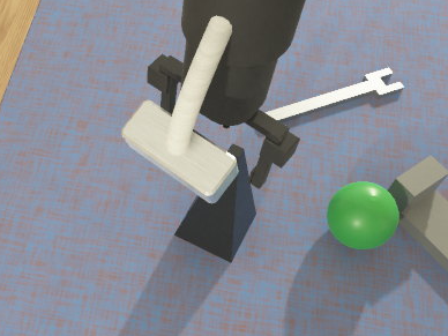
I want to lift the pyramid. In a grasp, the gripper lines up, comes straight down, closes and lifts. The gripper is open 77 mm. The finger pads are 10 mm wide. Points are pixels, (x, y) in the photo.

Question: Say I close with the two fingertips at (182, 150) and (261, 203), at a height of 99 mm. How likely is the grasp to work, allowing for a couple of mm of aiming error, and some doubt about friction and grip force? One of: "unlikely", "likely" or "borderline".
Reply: borderline
